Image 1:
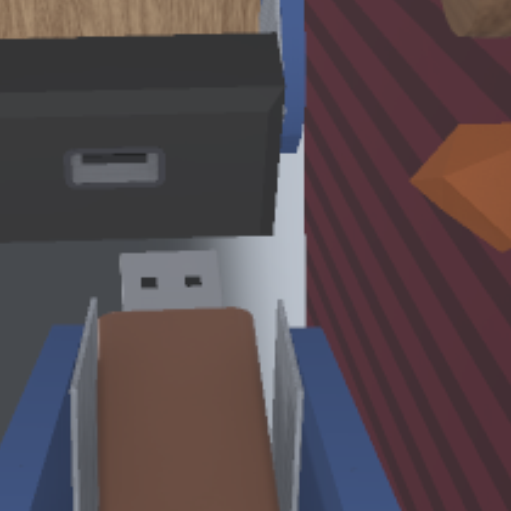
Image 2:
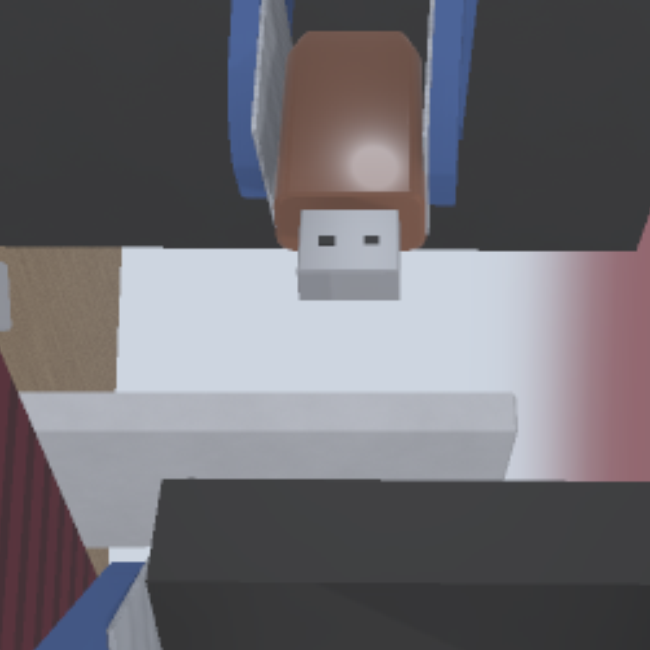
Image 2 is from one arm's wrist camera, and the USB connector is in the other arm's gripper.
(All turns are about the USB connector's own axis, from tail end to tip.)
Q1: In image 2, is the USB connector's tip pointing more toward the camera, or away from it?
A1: Toward
